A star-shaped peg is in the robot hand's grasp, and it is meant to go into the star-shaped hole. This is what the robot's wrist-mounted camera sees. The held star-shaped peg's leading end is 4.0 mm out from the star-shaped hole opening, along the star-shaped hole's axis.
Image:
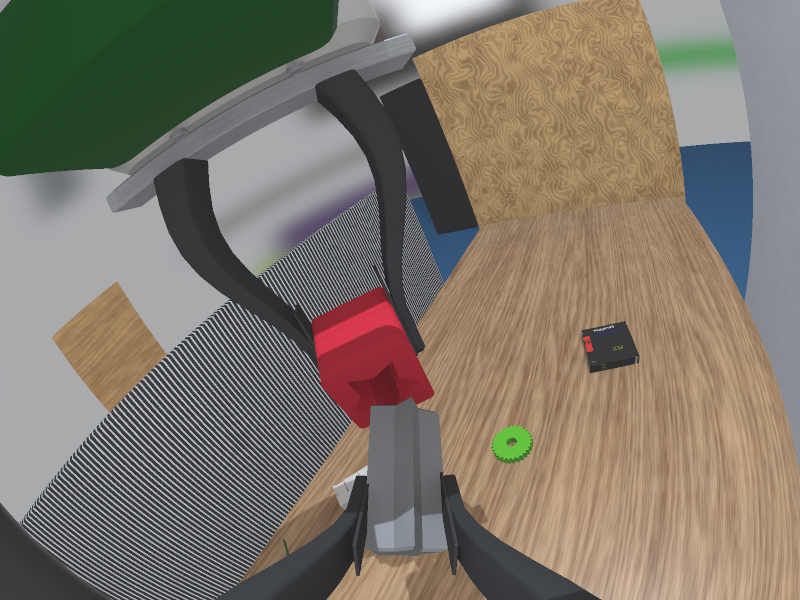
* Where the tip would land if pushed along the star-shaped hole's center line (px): (399, 403)
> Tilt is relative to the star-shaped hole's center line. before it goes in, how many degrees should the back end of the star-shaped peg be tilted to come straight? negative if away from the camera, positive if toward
+4°
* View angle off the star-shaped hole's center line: 51°
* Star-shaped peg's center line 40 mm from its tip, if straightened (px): (451, 531)
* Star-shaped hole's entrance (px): (382, 390)
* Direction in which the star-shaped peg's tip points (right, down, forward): [-0.01, -0.67, 0.74]
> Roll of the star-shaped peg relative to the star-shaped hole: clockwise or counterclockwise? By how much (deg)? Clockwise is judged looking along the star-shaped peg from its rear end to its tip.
Counterclockwise, 4°
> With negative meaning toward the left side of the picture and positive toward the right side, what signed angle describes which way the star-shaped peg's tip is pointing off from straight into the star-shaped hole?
+18°
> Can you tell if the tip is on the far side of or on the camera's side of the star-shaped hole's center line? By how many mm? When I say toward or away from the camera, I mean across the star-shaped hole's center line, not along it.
Far side, 8.9 mm
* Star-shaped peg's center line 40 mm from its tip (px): (403, 542)
